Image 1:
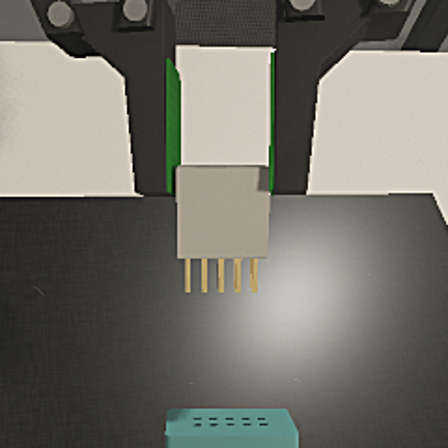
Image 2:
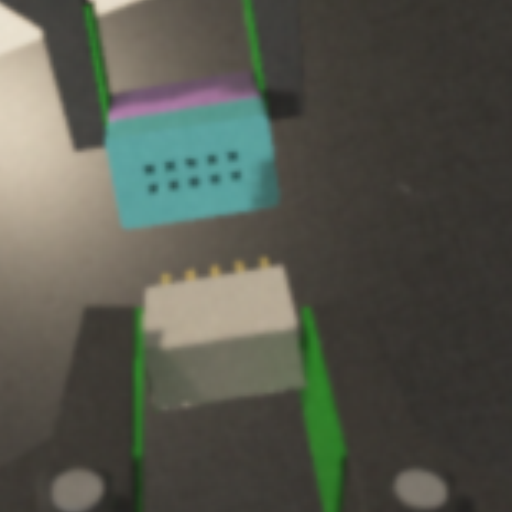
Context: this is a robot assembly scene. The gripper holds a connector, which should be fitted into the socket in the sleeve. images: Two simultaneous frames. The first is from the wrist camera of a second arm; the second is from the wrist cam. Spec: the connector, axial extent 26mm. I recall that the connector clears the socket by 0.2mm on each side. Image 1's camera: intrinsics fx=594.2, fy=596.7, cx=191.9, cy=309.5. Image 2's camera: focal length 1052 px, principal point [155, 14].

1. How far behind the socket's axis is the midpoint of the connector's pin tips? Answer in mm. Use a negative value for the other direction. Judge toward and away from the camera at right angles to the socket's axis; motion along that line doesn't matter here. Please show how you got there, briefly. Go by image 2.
Image 2: leading end at [217, 281], socket at [193, 172]
Image 1: leading end at [220, 289], socket at [229, 421]
Let g be the gap along the axis, d the offset away from image 2's camera, and s the offset to the right in image 2
s ≈ 2.1 mm
In image 2 it looks 15.4 mm out along the axis: 0.41 g + 0.91 d - 0.01 s = 15.4
In image 1 it looks 27.6 mm out along the axis: 0.94 g + 0.34 d = 27.6
Solving: g = 27.8 mm, d = 4.4 mm
=> 4.4
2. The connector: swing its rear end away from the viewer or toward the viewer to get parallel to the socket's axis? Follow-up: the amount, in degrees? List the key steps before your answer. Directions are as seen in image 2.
If it were straight, the connector would be seen about 30° from end-on
It's seen about 23° from end-on
Its rear end leans 30 - 23 = 7° toward the viewer, so its leading end points away from the viewer
=> 7° away
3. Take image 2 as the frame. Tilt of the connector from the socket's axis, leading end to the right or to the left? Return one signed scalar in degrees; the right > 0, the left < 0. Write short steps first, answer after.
Leading end at [217, 281]
20 mm back along its center line: [222, 346]
If it were straight, that would be at [225, 364]
The difference has a component of 1.5 px to the left
At about 8.09 px/mm, that's 1.5 / 8.09 = 0.2 mm
Its rear end leans asin(0.2 / 20) = 1° that way, so its leading end points to the right
=> 1
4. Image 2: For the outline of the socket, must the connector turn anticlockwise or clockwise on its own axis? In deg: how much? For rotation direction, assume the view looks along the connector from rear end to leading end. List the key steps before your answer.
Across its leading end, its midline runs from [165, 289] to [269, 272]
Matched to the socket, that would run from [165, 289] to [269, 273]
So it's rolled about 1° anticlockwise
=> 1° clockwise
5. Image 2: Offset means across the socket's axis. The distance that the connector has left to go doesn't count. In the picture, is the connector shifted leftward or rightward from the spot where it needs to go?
It's shifted rightward.
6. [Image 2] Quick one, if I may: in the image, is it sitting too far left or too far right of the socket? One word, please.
right
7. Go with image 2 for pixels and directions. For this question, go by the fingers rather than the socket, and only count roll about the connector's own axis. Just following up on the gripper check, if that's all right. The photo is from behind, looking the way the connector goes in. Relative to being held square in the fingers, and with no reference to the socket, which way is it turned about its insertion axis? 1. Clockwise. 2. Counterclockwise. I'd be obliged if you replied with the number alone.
2
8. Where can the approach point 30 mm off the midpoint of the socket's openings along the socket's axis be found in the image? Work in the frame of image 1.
[230, 281]
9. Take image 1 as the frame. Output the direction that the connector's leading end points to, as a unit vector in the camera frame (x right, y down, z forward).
[0.00, 0.96, 0.28]
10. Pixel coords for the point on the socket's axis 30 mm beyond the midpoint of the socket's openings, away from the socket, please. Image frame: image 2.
[200, 262]
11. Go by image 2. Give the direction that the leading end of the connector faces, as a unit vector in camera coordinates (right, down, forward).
[0.02, -0.15, 0.99]
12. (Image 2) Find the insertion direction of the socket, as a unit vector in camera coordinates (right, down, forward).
[0.00, -0.27, 0.96]
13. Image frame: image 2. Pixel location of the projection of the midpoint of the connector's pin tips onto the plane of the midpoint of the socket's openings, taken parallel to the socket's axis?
[208, 196]
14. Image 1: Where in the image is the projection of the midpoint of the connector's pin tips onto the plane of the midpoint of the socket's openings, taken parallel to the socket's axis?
[220, 414]
